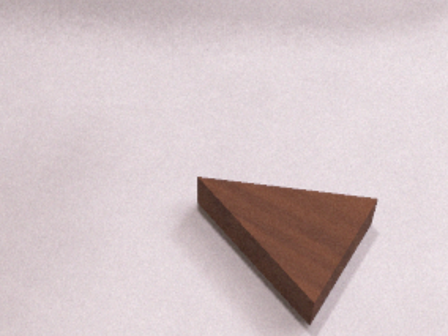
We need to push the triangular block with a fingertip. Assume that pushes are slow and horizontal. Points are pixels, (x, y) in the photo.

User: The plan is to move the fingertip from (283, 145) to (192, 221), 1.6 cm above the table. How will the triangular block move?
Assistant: It slides, and turns counterclockwise by about 30° (seen from above).
